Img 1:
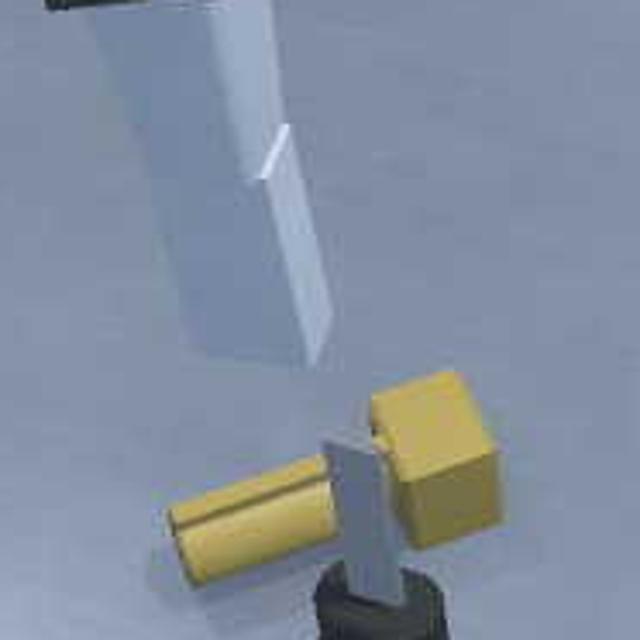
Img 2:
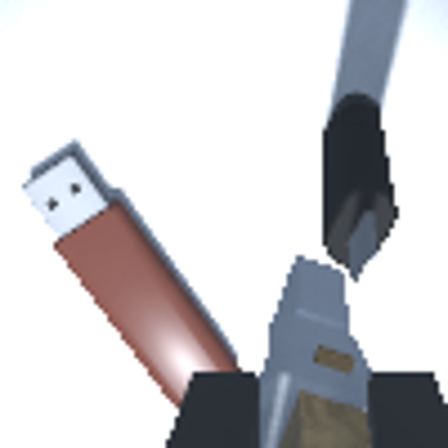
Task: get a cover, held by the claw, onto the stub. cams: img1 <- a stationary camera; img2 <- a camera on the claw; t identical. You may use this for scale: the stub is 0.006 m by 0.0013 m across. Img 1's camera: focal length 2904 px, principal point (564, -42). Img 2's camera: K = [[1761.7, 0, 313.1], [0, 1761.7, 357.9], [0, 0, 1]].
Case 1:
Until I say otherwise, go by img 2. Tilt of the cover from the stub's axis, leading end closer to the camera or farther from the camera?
farther

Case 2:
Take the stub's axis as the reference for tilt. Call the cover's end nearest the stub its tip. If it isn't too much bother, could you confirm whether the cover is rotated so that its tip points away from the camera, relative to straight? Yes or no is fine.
Yes

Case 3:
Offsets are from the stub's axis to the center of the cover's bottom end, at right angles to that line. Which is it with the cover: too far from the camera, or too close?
Too close to the camera, 5.4 mm.

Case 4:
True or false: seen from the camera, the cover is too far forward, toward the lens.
True

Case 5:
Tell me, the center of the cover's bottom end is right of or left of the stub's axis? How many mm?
7.9 mm left

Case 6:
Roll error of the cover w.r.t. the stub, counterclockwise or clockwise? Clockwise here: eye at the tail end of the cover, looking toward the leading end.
counterclockwise

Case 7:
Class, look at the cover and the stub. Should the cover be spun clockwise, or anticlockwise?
clockwise

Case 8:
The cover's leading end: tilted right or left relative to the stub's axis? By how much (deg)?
1.2° left

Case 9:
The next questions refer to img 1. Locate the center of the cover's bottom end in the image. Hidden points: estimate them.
(264, 336)

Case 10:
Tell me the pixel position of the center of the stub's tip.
(350, 442)

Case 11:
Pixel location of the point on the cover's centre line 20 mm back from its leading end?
(224, 177)

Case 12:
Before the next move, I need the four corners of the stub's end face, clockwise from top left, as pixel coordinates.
(325, 428), (381, 445), (375, 455), (319, 439)

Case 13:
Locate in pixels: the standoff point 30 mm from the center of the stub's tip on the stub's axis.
(313, 231)

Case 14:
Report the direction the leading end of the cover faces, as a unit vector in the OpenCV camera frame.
[0.10, 0.75, 0.66]

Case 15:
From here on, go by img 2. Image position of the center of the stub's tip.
(365, 278)

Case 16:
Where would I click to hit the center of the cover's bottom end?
(305, 302)

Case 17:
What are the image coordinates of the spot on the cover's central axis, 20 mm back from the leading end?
(307, 351)

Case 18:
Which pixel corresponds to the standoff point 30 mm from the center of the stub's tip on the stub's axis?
(372, 351)

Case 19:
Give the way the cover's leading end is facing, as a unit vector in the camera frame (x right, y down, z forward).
[-0.02, -0.31, 0.95]

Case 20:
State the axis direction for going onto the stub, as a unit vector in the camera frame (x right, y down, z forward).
[0.00, -0.34, 0.94]

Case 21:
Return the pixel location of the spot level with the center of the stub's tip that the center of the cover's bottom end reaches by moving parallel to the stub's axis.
(305, 242)

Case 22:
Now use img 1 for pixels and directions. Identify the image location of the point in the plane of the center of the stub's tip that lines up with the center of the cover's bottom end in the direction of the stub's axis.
(300, 517)

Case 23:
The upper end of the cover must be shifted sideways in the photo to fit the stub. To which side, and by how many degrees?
Right, 1.9°

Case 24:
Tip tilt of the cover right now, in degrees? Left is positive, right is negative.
-1.9°
